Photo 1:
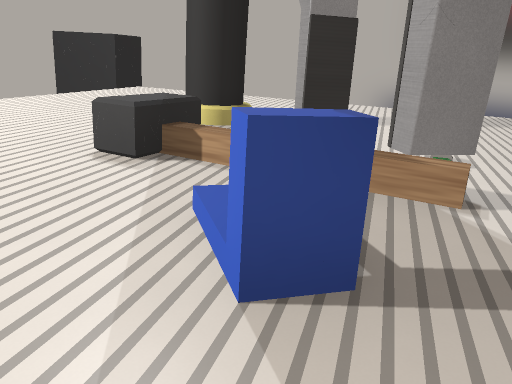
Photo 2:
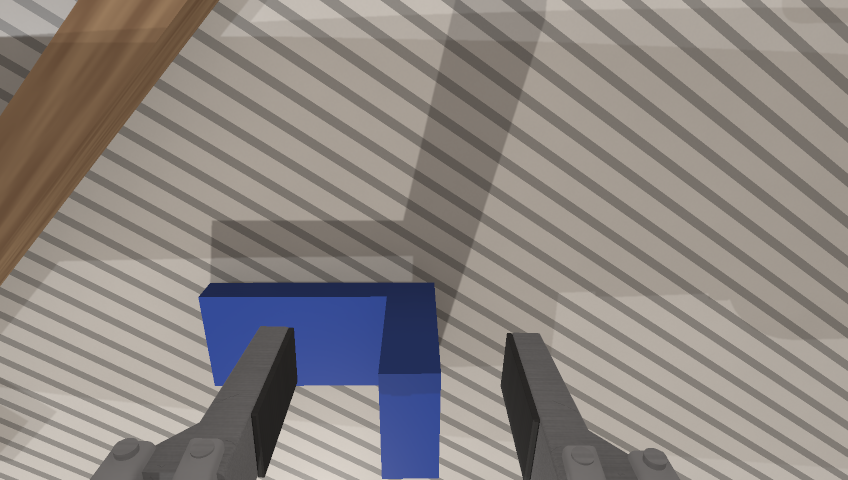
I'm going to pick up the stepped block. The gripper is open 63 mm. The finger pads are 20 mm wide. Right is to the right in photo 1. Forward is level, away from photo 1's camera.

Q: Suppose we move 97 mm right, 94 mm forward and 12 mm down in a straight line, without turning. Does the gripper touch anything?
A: No
